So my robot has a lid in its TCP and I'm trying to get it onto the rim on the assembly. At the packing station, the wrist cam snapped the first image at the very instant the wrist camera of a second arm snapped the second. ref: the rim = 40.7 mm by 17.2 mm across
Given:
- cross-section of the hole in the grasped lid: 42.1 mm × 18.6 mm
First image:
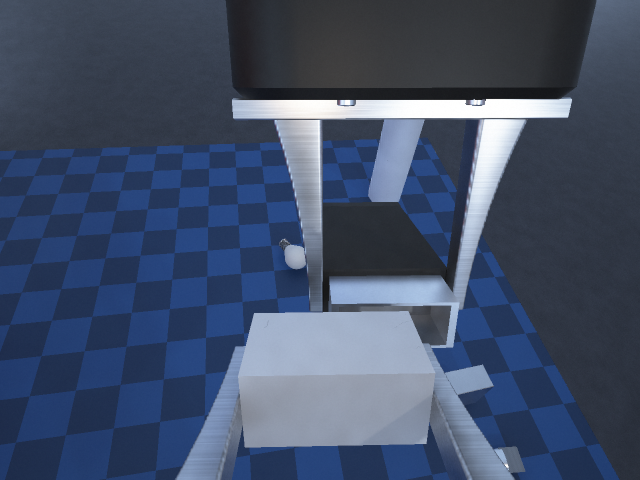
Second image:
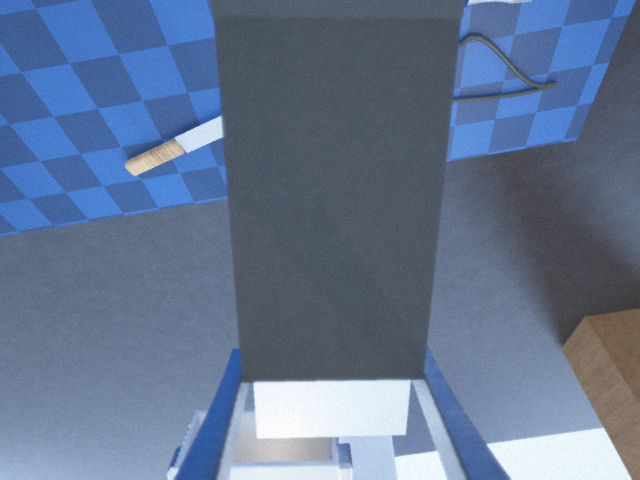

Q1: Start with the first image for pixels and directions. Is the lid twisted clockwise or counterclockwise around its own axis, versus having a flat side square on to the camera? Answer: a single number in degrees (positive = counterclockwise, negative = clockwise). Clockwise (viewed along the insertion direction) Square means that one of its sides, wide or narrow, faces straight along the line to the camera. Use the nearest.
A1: -4

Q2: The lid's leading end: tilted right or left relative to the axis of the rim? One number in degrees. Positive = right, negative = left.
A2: 0
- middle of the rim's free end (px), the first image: (393, 326)
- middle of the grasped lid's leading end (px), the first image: (331, 342)
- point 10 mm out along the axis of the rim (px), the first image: (400, 345)
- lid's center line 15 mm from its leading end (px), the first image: (333, 376)
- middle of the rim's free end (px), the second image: (330, 413)
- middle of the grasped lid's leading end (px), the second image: (261, 435)
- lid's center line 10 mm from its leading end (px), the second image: (262, 460)
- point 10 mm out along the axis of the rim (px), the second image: (329, 439)
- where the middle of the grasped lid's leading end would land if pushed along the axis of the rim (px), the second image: (259, 413)
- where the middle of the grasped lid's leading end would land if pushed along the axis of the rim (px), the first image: (329, 327)

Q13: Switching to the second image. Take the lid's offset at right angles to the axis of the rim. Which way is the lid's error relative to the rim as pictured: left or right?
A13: Left

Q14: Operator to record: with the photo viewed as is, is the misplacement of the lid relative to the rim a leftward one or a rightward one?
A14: Leftward
